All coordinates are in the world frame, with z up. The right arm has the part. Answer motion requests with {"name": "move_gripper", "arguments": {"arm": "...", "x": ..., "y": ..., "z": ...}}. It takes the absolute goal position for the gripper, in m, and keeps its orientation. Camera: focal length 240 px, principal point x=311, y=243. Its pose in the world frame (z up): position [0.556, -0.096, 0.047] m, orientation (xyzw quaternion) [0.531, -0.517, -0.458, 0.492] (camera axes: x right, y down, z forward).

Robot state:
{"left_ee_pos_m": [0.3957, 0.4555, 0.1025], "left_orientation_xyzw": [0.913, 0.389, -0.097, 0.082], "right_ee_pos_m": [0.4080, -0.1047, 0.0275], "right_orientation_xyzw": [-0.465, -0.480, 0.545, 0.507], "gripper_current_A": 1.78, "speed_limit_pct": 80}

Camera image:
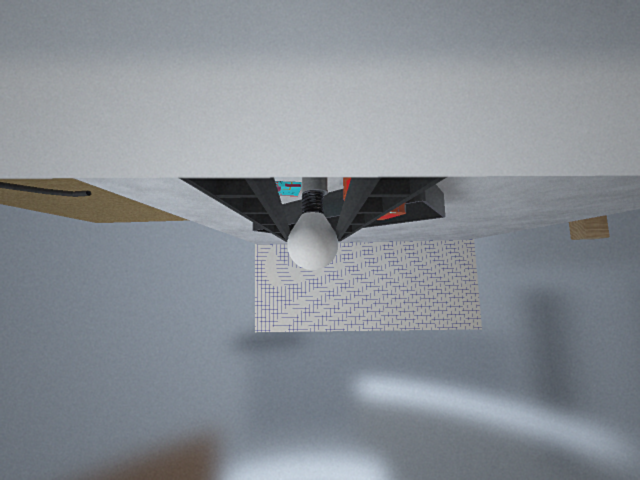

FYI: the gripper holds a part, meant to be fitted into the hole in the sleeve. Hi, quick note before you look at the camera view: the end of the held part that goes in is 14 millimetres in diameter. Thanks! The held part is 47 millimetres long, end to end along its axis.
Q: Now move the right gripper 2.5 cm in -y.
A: {"name": "move_gripper", "arguments": {"arm": "right", "x": 0.4080, "y": -0.1297, "z": 0.0275}}
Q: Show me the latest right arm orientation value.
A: [-0.465, -0.480, 0.545, 0.507]
